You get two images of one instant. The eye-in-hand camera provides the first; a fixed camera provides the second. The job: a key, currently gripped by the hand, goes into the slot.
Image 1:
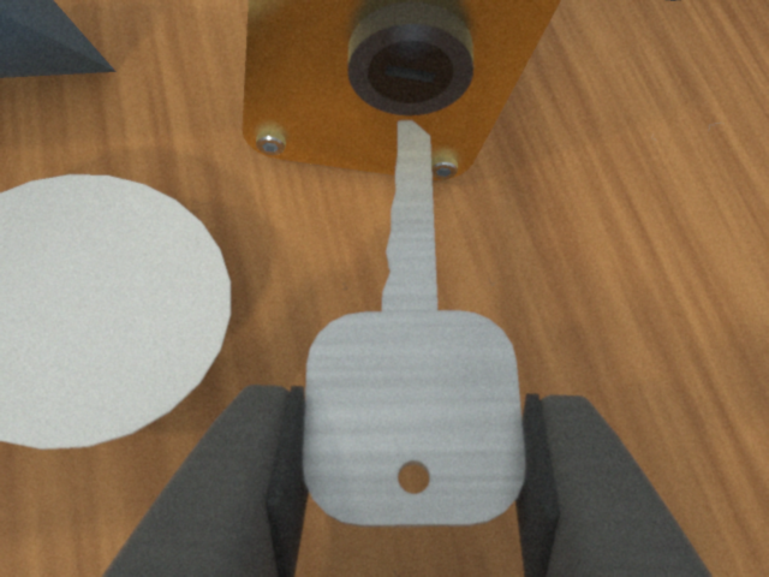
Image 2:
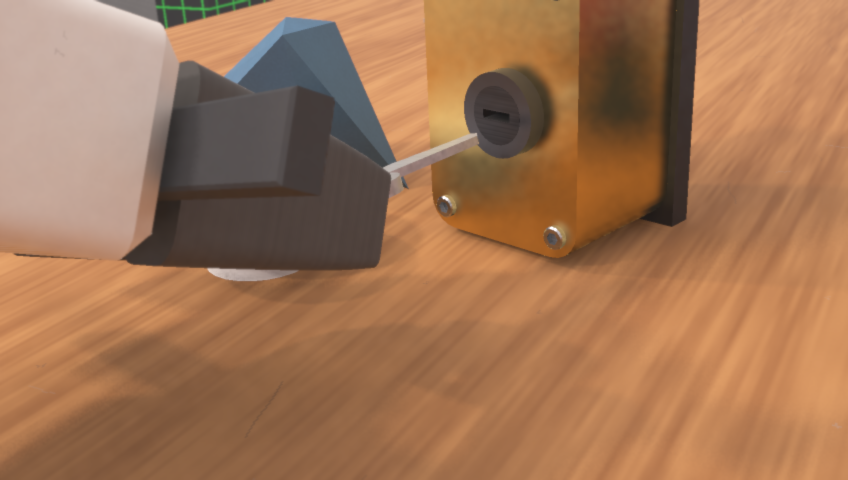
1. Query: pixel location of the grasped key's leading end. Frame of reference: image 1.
(405, 124)
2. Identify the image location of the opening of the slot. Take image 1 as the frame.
(410, 73)
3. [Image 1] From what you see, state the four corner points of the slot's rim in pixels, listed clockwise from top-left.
(387, 64), (436, 72), (432, 82), (384, 74)
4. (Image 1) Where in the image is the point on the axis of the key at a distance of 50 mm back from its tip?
(413, 447)
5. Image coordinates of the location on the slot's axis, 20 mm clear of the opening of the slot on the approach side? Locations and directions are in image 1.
(410, 178)
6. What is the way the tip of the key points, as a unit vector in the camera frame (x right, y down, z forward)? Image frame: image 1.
[0.00, -0.91, 0.42]
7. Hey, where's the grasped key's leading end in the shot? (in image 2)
(473, 137)
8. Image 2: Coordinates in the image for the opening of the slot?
(496, 115)
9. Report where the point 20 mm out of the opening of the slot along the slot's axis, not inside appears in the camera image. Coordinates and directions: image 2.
(434, 136)
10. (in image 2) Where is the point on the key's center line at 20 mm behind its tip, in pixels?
(411, 163)
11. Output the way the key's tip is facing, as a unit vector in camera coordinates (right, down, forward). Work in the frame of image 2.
[0.67, -0.34, 0.66]
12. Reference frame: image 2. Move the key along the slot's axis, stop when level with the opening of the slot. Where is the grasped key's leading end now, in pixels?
(496, 129)
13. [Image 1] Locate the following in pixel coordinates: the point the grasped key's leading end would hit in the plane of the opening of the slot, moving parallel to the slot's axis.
(405, 87)
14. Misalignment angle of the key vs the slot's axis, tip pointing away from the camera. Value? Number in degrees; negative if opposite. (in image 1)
-2
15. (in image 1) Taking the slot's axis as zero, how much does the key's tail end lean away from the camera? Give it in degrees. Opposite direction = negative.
2
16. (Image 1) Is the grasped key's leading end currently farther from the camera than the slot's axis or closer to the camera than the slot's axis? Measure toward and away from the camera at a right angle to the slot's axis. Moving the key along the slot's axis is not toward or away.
Farther
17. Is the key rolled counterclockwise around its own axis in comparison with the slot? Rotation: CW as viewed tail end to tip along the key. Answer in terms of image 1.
Yes
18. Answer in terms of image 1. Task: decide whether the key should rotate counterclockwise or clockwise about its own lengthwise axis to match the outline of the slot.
Clockwise
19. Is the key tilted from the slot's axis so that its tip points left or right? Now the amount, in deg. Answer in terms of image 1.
Left, 1 deg
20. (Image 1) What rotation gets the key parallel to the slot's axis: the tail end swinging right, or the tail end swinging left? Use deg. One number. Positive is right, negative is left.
-1
